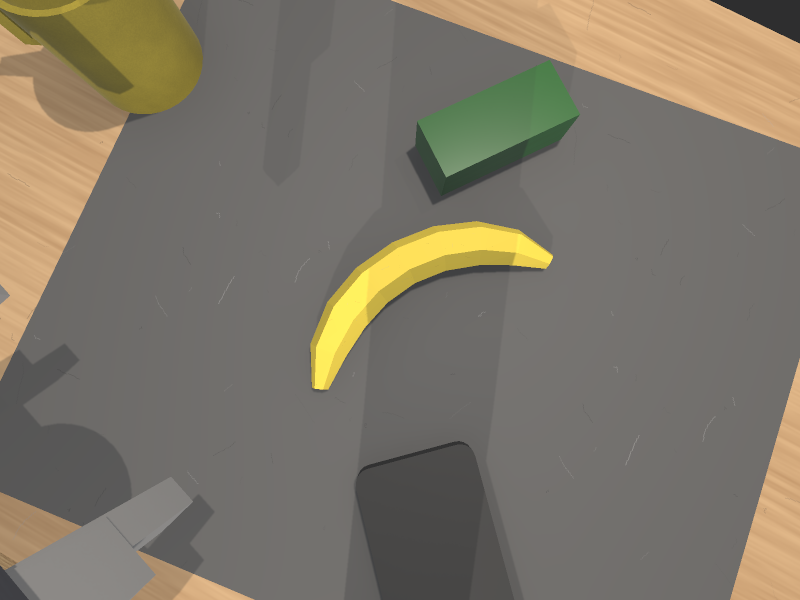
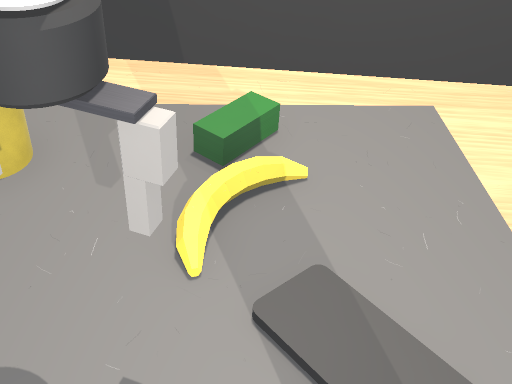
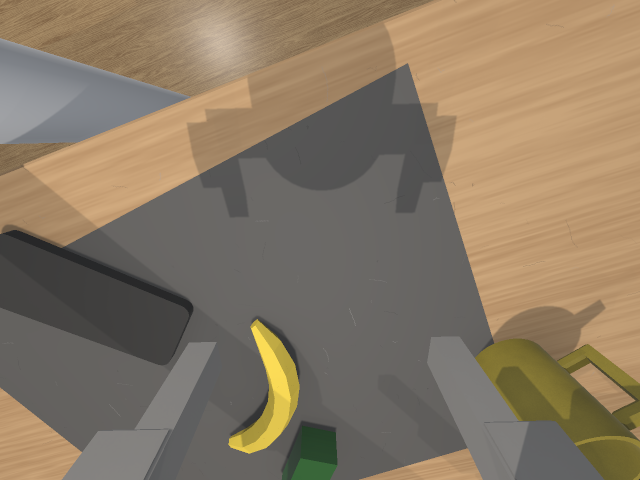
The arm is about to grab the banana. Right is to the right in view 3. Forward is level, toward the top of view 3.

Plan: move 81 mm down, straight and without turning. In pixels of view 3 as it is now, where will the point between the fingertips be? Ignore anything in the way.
(322, 271)

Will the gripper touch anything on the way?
No

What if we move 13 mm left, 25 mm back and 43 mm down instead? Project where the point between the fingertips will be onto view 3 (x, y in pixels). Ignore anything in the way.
(303, 331)

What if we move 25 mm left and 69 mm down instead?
(288, 278)
